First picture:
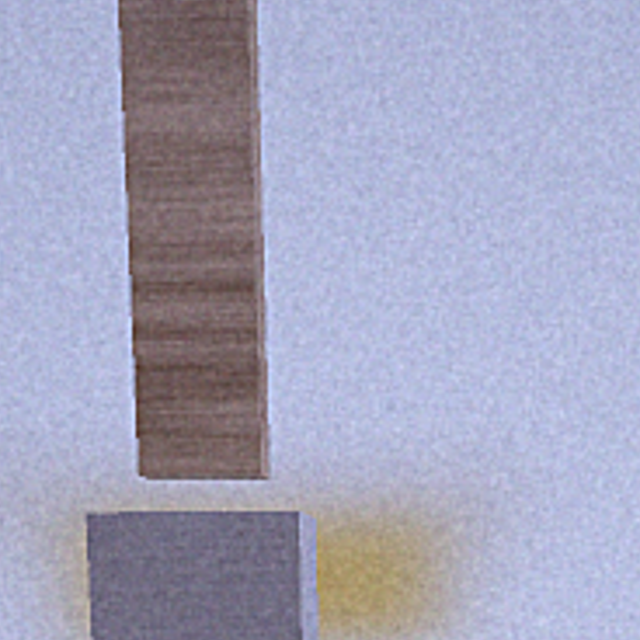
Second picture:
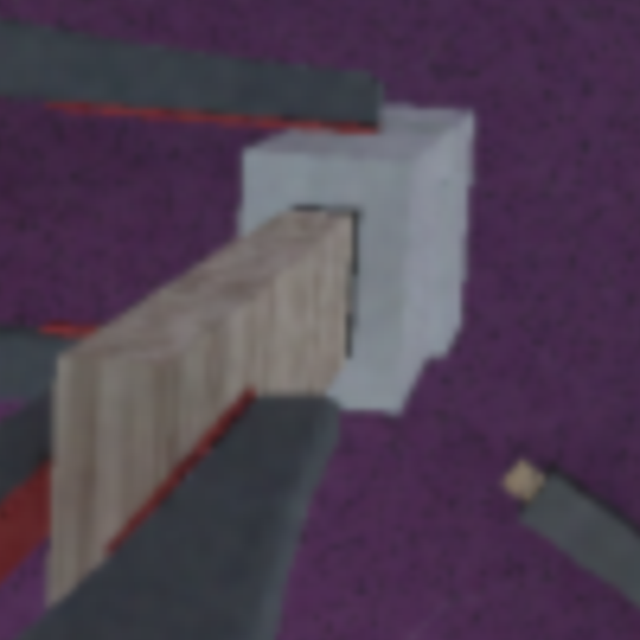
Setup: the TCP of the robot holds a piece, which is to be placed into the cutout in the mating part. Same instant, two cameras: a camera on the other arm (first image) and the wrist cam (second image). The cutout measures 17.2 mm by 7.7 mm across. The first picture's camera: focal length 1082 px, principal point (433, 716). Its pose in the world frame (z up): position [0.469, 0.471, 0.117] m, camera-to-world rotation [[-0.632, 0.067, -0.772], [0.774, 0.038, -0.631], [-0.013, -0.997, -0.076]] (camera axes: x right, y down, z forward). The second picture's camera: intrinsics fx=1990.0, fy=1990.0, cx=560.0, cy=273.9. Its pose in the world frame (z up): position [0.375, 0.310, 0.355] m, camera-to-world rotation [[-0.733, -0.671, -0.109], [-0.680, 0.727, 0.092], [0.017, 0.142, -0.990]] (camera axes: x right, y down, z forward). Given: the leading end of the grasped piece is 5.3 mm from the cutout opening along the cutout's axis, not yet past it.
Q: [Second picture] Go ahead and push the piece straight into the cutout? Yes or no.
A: Yes. It's lined up and straight, so slide it straight in.

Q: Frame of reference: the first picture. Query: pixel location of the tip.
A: (205, 477)

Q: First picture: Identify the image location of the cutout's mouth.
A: (207, 515)

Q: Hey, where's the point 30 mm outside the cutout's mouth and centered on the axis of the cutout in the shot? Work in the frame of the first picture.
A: (200, 294)

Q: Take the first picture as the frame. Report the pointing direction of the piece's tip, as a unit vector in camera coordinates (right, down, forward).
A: [0.01, 0.99, 0.12]

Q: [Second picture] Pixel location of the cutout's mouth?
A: (321, 282)

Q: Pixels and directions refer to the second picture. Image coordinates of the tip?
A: (314, 288)

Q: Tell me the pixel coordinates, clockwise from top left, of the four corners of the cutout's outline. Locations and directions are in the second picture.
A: (291, 203), (360, 209), (351, 360), (283, 354)

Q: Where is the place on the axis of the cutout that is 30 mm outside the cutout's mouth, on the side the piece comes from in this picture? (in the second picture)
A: (275, 328)

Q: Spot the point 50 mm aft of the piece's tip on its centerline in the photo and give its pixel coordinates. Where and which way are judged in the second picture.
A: (223, 376)

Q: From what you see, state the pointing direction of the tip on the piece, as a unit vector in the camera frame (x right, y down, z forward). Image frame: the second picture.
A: [0.03, -0.14, 0.99]

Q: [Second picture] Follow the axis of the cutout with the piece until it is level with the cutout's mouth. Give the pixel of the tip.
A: (321, 281)

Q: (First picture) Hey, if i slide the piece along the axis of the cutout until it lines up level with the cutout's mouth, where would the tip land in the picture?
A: (206, 515)

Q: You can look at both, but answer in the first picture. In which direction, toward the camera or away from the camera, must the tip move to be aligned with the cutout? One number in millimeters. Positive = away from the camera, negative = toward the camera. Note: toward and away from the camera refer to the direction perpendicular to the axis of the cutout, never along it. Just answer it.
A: 0.0
